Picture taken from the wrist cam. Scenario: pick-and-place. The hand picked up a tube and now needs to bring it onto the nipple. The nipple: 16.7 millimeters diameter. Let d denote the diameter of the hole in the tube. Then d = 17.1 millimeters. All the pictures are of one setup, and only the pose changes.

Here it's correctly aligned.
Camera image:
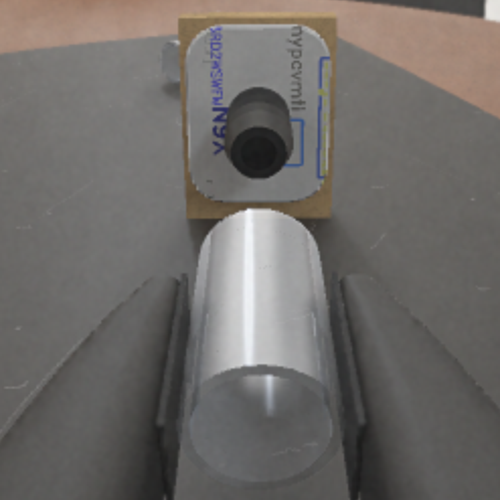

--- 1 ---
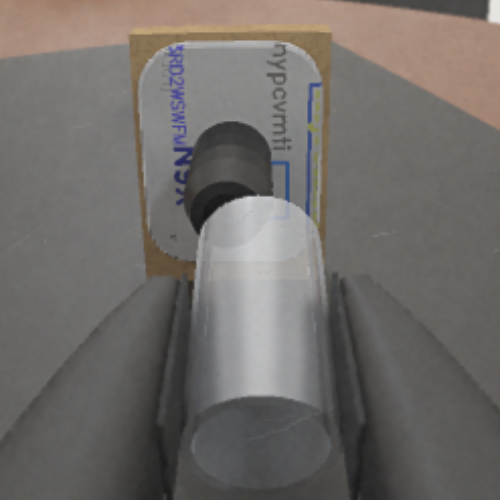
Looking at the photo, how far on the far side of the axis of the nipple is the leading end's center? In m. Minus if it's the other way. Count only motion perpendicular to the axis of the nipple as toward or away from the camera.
0.001
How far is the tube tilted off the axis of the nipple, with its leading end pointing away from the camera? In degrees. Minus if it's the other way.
-9
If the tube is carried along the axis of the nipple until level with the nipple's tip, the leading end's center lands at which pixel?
(259, 220)
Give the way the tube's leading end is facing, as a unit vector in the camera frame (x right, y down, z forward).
[-0.02, -0.60, 0.80]
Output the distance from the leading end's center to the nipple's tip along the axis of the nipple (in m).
0.010 m

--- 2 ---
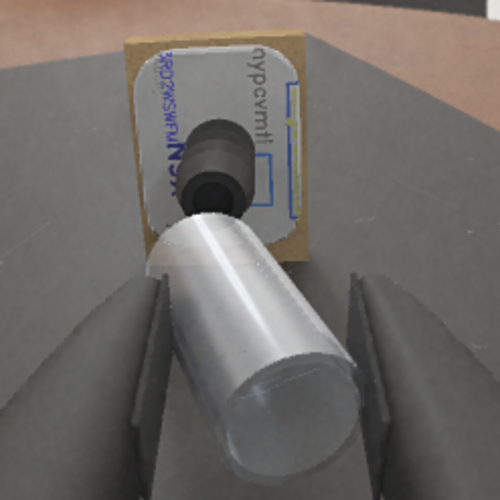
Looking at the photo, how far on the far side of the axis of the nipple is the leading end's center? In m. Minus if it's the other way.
0.000
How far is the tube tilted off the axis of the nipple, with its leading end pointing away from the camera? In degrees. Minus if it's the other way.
4
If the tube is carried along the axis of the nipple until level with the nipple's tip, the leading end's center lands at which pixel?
(213, 201)
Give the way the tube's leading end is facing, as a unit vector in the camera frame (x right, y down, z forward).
[-0.33, -0.42, 0.85]
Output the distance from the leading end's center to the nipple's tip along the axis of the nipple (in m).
0.027 m

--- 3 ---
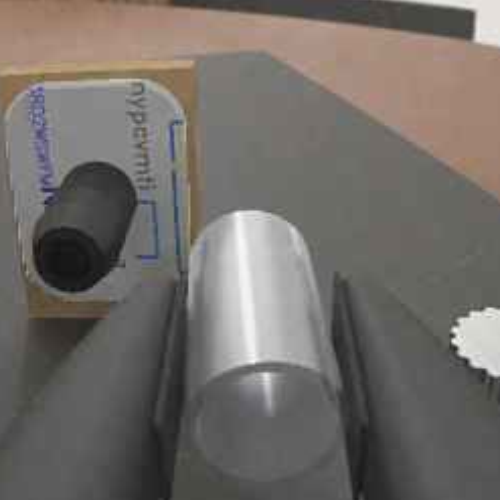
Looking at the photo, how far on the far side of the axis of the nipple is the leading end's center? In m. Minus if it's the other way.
-0.010
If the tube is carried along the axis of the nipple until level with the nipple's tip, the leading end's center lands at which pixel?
(249, 255)
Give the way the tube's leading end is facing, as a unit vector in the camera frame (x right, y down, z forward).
[-0.07, -0.45, 0.89]
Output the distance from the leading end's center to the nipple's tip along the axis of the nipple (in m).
0.003 m

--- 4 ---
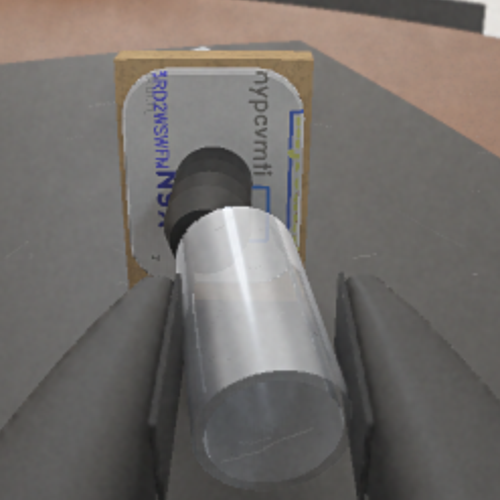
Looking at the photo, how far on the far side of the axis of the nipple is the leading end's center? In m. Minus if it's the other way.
-0.003
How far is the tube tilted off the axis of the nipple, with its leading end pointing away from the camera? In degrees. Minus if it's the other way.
-1
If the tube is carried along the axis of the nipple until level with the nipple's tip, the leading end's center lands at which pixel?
(237, 232)
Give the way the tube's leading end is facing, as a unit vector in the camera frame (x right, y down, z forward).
[-0.15, -0.49, 0.86]
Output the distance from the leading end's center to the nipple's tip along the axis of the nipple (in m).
0.010 m
